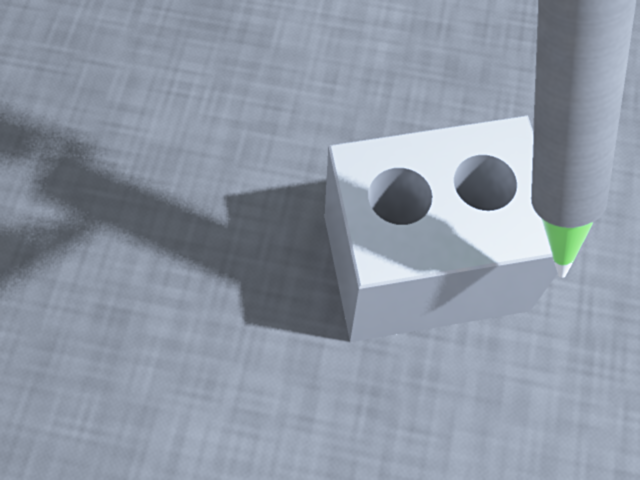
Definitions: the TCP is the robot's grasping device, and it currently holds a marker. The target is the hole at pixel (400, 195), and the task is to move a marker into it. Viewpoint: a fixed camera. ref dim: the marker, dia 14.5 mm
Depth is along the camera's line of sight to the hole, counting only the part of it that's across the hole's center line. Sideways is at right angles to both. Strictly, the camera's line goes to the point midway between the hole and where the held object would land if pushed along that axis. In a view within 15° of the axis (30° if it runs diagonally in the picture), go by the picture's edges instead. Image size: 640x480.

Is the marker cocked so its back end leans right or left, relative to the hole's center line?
Left

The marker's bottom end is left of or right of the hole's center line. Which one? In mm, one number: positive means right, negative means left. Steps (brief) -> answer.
Leading end at (561, 274), hole at (400, 195)
Gap along the axis ≈ 9.3 mm
Pushed straight in, it lands at (550, 289)
Its miss has a component of 175.4 px right
Scale that way ≈ 4.34 px/mm
Offset = 175.4 / 4.34 = 40.4 mm
=> 40.4

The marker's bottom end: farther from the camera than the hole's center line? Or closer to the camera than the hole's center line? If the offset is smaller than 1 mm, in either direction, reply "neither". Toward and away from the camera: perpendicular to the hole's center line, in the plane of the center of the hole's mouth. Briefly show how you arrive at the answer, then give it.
Leading end at (561, 274), hole at (400, 195)
Gap along the axis ≈ 9.3 mm
Pushed straight in, it lands at (550, 289)
Its miss has a component of 26.5 px closer to the camera
Scale that way ≈ 3.86 px/mm
Offset = 26.5 / 3.86 = 6.9 mm
=> Closer

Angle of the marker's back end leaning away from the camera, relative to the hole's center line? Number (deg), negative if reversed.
9

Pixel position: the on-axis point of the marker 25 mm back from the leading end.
(568, 200)

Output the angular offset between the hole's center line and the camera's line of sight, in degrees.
27

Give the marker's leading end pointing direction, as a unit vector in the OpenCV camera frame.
[0.16, 0.62, 0.77]

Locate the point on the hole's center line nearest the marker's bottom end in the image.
(404, 177)
